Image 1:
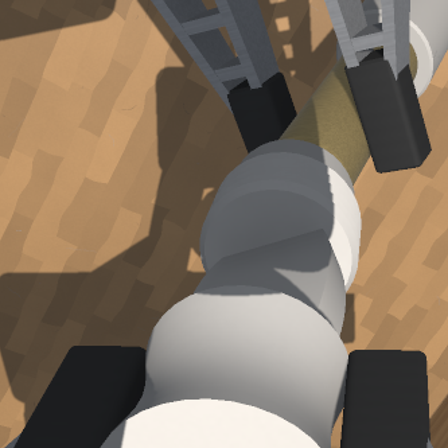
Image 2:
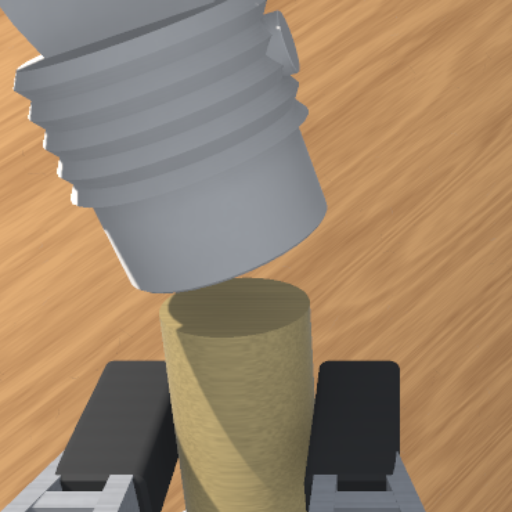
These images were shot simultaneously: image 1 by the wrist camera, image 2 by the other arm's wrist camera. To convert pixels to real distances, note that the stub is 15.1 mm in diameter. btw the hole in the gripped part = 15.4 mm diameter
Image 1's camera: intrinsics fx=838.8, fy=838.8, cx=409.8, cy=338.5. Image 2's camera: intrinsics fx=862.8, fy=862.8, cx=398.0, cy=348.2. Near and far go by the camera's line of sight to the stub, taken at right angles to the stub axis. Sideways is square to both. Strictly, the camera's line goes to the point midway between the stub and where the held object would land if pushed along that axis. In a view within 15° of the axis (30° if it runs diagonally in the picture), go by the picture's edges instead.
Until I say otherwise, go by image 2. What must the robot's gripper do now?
Tilt the gripped part's rear end 17.3° to the right, pivoting on its leading end. Then guide it straight on.
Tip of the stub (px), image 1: (307, 176)
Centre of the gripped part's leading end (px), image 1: (293, 197)
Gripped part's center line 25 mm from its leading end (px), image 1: (275, 270)
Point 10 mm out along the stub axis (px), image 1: (287, 207)
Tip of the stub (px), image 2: (235, 305)
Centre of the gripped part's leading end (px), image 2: (229, 241)
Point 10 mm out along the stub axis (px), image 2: (226, 210)
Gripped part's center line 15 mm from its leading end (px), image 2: (165, 93)
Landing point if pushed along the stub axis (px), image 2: (235, 305)
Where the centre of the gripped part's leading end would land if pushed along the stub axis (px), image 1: (307, 176)
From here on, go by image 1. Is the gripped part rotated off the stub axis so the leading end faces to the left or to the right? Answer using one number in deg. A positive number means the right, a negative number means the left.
-8.0
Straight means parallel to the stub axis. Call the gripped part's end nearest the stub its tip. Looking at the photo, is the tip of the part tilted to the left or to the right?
To the left.
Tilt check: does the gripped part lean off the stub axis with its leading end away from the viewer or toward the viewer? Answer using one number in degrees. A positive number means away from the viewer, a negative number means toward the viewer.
15.4
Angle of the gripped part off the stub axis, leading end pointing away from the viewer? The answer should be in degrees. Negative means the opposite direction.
15.4
